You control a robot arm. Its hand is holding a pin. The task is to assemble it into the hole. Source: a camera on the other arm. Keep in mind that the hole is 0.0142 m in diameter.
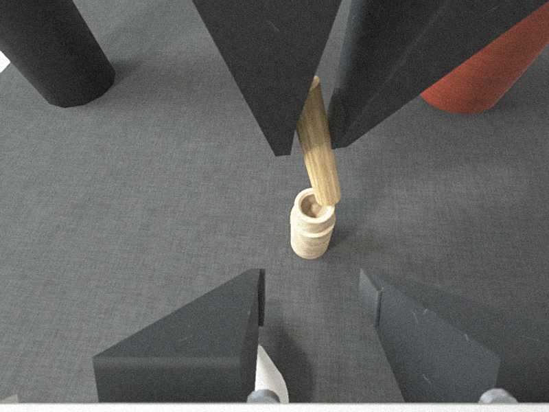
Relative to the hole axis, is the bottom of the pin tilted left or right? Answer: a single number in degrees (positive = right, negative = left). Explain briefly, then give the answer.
Bottom at [328, 196]
50 mm back along its center line: [306, 106]
If it were straight, that would be at [345, 118]
The difference has a component of 40.9 px left
At about 2.91 px/mm, that's 40.9 / 2.91 = 14.1 mm
Its upper end leans asin(14.1 / 50) = 16° that way, so its bottom points right
=> 16
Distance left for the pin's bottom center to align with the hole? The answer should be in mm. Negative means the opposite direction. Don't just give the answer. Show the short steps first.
Bottom at [328, 196], hole at [314, 204]
Gap along the axis ≈ 5.5 mm
Pushed straight in, it lands at [327, 202]
Its miss has a component of 11.7 px right
Scale that way ≈ 2.0 px/mm
Offset = 11.7 / 2.0 = 5.8 mm
=> 5.8
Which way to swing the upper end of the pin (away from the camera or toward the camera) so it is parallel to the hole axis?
Toward
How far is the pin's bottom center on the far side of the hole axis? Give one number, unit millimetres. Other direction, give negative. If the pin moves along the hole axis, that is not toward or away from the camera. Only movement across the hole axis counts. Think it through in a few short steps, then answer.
Bottom at [328, 196], hole at [314, 204]
Gap along the axis ≈ 5.5 mm
Pushed straight in, it lands at [327, 202]
Its miss has a component of 4.5 px away from the camera
Scale that way ≈ 1.71 px/mm
Offset = 4.5 / 1.71 = 2.6 mm
=> 2.6
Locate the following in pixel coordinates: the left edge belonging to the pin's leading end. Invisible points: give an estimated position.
[316, 196]
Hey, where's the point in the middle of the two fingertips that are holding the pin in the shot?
[307, 139]
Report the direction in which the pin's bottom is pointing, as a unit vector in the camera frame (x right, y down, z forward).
[0.29, 0.62, 0.72]
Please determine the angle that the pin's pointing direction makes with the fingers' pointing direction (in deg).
26°
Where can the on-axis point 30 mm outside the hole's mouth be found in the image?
[319, 168]
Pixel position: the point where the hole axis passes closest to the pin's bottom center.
[315, 198]
